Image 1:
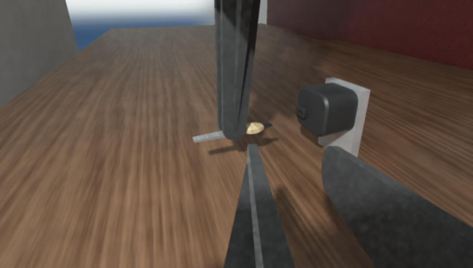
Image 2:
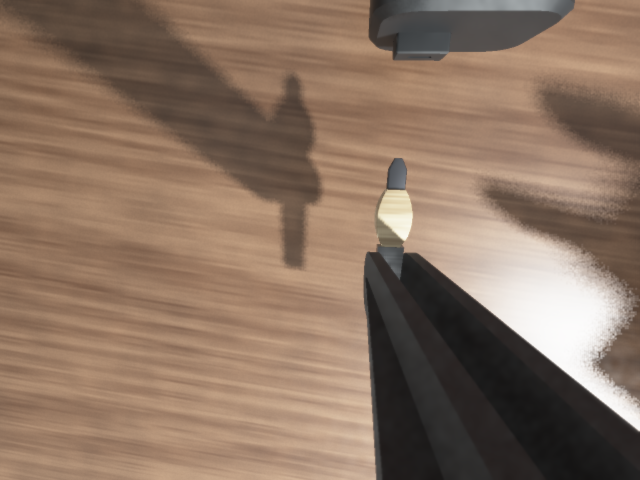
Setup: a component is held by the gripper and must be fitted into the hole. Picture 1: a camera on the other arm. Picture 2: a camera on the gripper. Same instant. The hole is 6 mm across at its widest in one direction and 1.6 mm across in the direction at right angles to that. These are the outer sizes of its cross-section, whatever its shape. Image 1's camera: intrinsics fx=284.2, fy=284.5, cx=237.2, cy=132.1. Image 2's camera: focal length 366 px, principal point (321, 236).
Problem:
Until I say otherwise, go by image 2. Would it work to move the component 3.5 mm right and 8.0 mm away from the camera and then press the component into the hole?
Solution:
No. That move goes the wrong way. Turn the component 4.0° counterclockwise, as seen from its tail end. Move the component 3.5 mm right and 8.0 mm towards the camera. Then slide it straight in.
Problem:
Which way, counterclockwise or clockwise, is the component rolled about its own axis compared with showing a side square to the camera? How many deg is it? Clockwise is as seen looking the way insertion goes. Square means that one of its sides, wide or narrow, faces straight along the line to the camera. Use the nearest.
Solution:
11.7° clockwise
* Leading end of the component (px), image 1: (272, 124)
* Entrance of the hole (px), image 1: (299, 111)
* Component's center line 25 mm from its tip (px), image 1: (245, 129)
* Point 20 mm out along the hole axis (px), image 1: (279, 115)
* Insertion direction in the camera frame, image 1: [0.93, -0.17, 0.34]
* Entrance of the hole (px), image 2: (419, 57)
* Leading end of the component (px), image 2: (398, 158)
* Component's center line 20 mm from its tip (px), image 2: (392, 224)
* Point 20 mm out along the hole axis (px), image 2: (413, 139)
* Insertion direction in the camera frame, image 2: [0.02, -0.97, -0.24]
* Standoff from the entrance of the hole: 25.1 mm
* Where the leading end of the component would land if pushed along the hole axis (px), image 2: (405, 64)
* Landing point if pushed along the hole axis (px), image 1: (297, 119)
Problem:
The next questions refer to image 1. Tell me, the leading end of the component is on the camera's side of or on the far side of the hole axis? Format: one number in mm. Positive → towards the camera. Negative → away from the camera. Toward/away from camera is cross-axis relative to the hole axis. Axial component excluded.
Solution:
-5.7
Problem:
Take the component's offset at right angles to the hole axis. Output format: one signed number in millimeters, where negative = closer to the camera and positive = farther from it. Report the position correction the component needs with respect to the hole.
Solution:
-5.7
